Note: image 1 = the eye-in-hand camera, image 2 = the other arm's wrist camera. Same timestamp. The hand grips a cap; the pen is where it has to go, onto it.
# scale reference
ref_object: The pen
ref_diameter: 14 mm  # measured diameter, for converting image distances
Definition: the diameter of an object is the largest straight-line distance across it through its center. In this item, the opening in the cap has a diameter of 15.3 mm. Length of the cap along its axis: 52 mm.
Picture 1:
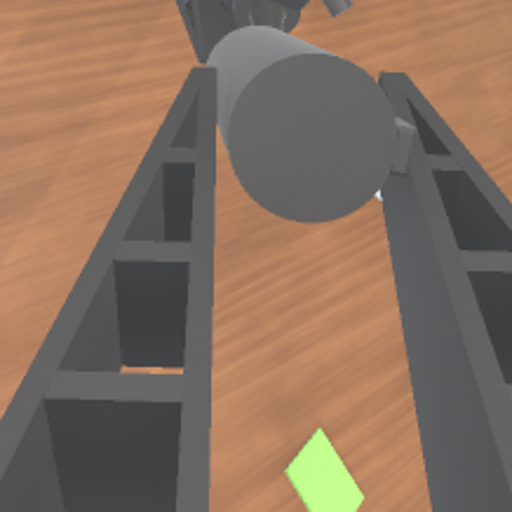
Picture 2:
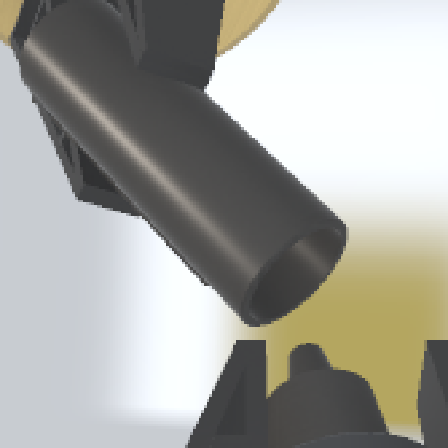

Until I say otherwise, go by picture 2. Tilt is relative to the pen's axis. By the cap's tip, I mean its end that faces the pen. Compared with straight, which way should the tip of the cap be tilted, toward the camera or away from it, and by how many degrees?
Toward the camera, 20°

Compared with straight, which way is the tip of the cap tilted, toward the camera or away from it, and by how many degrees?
Away from the camera, 20°

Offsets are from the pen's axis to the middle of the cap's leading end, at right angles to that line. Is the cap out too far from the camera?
No

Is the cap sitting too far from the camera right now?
No

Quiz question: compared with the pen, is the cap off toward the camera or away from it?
Toward it

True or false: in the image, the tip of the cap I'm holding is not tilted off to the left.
True

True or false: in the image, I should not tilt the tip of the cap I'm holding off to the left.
False

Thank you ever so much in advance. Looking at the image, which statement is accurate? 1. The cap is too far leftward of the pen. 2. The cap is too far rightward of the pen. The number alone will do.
2
